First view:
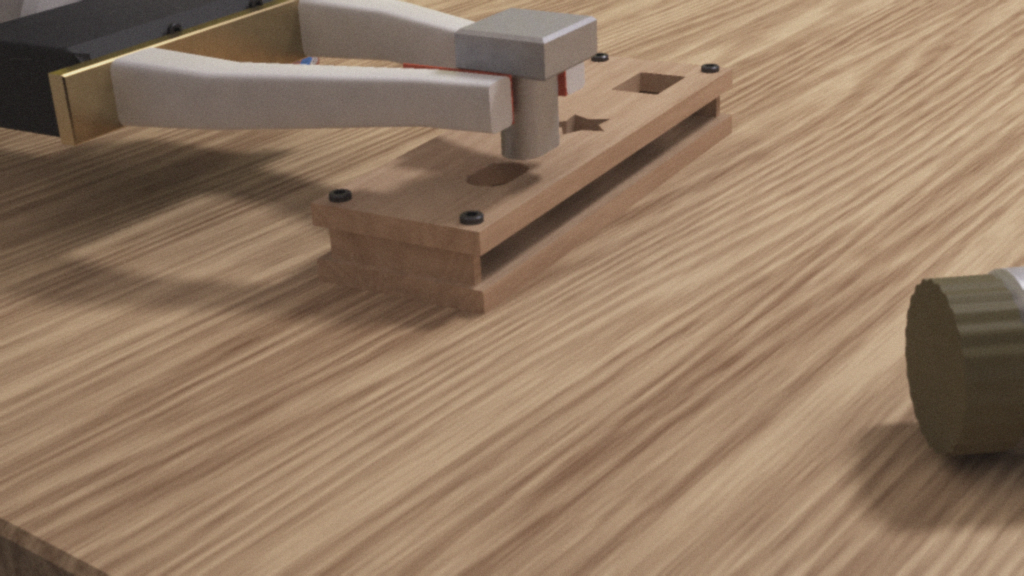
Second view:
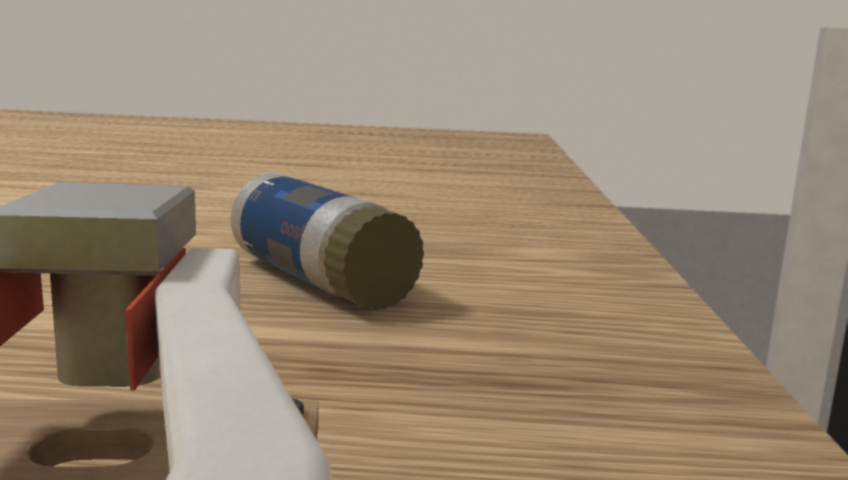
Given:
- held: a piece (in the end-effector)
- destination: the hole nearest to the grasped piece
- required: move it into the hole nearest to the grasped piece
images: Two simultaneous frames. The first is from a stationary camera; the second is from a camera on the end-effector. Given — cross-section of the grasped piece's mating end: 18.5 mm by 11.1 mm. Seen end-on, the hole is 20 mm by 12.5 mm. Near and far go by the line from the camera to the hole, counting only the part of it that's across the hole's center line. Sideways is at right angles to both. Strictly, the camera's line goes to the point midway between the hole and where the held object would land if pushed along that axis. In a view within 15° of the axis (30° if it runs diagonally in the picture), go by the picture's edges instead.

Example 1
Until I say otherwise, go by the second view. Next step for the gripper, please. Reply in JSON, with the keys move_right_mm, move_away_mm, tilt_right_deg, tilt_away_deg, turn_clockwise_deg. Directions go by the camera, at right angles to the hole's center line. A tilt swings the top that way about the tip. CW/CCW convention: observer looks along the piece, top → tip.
{"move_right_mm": -4.0, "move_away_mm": -10.3, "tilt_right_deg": 0, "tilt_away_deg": -1, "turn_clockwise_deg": -1}
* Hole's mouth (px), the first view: (497, 173)
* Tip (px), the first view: (530, 148)
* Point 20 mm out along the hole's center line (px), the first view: (492, 100)
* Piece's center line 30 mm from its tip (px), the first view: (526, 34)
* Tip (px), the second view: (112, 373)
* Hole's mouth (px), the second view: (92, 446)
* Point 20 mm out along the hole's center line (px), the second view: (84, 337)
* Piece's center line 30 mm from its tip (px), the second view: (102, 213)
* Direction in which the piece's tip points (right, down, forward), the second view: [-0.04, 0.97, 0.24]
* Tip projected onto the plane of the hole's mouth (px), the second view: (114, 416)
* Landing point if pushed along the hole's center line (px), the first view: (532, 179)

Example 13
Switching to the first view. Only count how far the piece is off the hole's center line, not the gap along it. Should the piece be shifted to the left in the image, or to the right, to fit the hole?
It should be shifted to the left.

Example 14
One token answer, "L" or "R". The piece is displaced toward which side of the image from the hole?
R

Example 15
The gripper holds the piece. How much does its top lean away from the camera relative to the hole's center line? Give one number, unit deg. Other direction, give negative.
0
